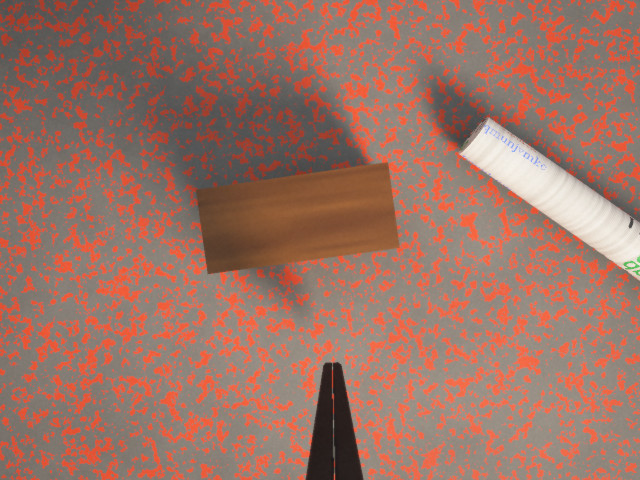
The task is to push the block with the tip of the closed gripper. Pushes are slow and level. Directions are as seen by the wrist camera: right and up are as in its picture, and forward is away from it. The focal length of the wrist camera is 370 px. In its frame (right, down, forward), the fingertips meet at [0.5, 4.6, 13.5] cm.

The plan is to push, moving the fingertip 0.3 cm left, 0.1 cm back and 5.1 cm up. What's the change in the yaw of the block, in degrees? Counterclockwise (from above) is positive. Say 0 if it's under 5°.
16

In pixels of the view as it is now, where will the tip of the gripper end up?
[323, 225]

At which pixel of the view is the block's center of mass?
[300, 220]
